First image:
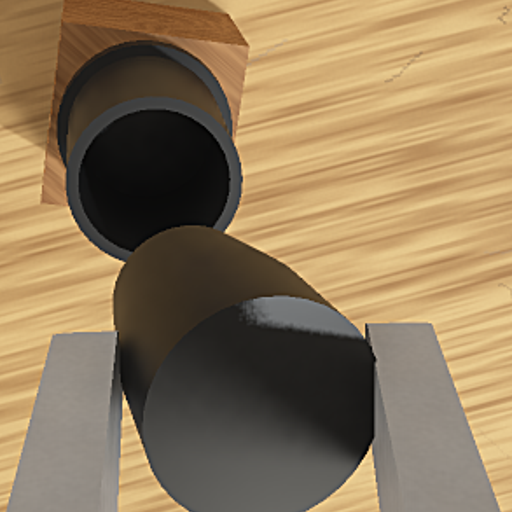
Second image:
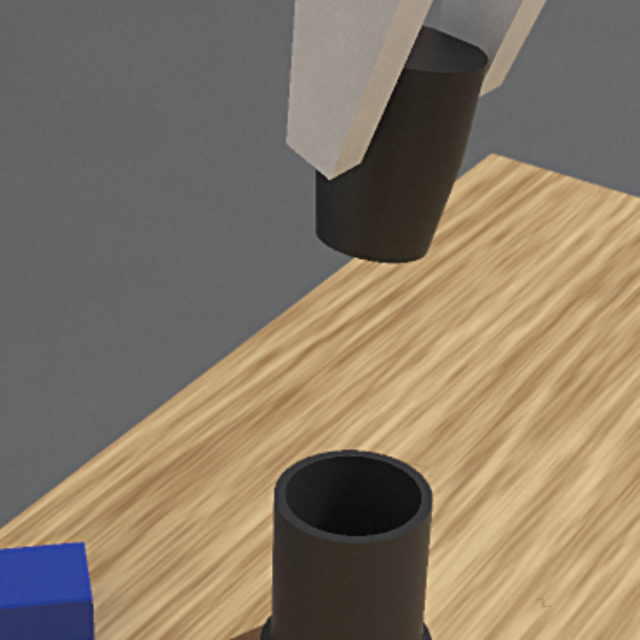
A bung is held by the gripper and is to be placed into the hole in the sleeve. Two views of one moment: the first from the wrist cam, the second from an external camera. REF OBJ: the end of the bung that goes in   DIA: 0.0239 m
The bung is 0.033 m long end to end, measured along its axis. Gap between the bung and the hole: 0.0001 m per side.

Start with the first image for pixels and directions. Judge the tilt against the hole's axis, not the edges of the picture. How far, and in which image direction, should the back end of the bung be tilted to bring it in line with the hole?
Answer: 10° to the left
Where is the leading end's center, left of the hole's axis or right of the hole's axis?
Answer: right
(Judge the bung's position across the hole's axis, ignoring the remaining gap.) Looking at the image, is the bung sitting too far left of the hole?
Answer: No
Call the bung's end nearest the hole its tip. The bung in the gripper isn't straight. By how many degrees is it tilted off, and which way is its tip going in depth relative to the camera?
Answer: 2°, tip toward the camera
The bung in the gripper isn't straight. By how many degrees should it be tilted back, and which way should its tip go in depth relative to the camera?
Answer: 2°, tip away from the camera
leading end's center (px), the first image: [186, 297]
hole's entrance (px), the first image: [154, 183]
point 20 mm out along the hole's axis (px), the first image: [161, 221]
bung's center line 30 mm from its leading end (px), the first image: [257, 401]
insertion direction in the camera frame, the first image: [-0.11, -0.28, 0.95]
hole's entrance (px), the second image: [353, 495]
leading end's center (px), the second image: [371, 239]
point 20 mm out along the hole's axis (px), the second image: [358, 400]
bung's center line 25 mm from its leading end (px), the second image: [399, 93]
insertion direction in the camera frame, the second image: [-0.07, 0.82, 0.57]
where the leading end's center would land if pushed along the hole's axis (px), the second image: [358, 491]
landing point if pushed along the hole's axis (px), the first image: [163, 182]
